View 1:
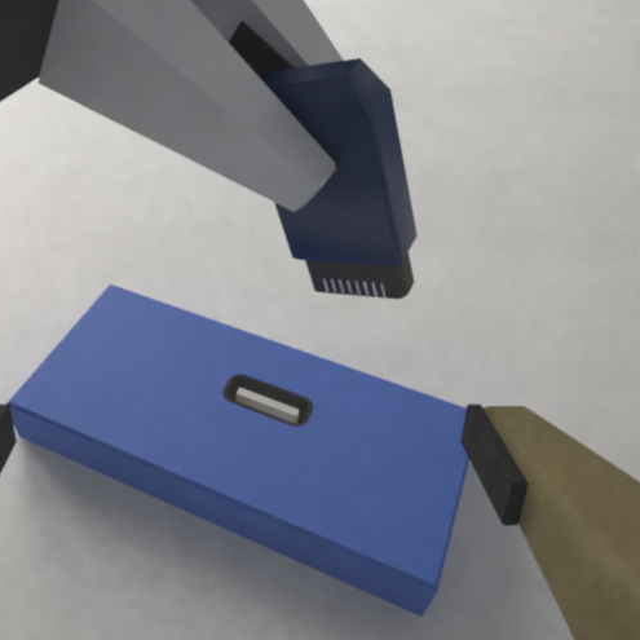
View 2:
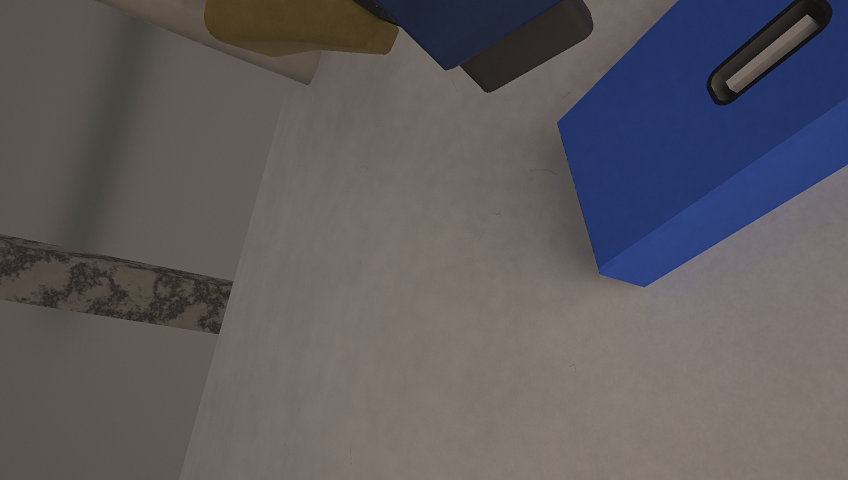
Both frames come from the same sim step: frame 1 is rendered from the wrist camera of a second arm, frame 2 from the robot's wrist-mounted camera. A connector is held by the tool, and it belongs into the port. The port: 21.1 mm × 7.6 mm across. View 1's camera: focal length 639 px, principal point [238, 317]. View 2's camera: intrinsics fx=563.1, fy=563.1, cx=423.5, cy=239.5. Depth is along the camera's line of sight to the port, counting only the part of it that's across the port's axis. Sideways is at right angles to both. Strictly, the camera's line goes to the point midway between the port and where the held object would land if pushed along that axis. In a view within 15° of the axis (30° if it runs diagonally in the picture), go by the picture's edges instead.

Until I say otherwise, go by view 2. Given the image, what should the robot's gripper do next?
Swing the connector's tail end 19° toward the bottom of the picture and 8° away from the viewer, pivoting on its leading end. Twist it 5° anticlockwise, as seen from its tail end. Move the connector 17.6 mm toward the top of the picture and 0.5 mm toward the viewer. Then push it straight in.
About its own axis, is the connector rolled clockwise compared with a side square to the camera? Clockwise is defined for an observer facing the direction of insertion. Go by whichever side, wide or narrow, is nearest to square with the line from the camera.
yes
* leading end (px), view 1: [362, 285]
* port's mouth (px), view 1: [267, 399]
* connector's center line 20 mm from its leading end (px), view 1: [341, 201]
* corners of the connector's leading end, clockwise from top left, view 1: [324, 272], [417, 278], [405, 300], [311, 292]
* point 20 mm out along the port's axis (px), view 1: [271, 348]
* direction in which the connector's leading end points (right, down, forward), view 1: [0.31, 0.75, 0.58]
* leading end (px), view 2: [534, 53]
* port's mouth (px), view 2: [763, 51]
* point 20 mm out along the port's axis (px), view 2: [692, 6]
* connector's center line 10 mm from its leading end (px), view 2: [502, 12]
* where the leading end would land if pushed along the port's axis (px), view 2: [699, 133]
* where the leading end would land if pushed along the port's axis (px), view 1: [337, 405]
